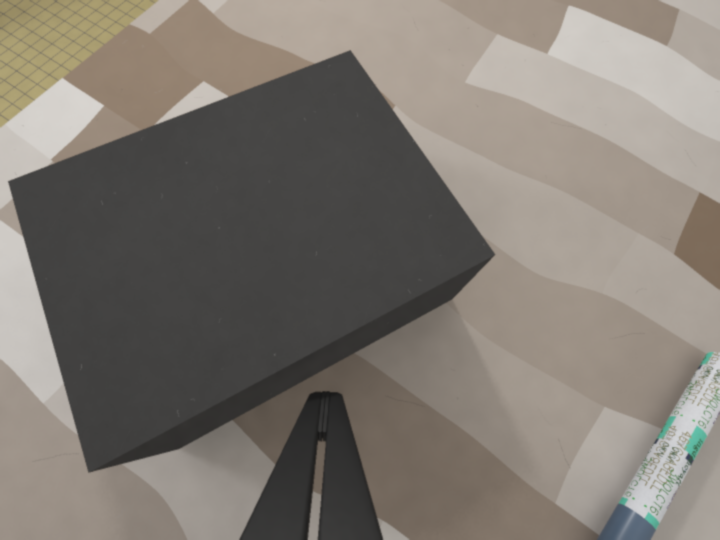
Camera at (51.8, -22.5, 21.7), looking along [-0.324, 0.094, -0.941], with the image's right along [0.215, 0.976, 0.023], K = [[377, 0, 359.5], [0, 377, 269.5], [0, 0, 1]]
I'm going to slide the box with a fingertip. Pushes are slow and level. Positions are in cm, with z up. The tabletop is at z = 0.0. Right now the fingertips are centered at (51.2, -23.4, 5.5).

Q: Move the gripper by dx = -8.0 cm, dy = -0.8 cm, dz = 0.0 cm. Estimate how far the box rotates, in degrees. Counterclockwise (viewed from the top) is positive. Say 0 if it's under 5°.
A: 6

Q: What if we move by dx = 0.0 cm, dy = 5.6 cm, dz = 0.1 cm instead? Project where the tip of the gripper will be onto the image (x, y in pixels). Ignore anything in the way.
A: (456, 365)

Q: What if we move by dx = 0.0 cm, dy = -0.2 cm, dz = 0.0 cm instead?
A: (320, 397)

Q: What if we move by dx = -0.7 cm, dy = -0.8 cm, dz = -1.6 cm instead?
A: (307, 384)
